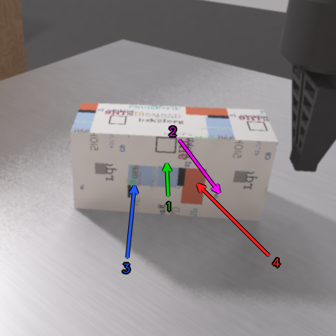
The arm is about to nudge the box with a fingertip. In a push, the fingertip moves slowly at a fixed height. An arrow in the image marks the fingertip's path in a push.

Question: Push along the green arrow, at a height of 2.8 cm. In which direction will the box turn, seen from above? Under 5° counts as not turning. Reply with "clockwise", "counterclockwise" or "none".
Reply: none
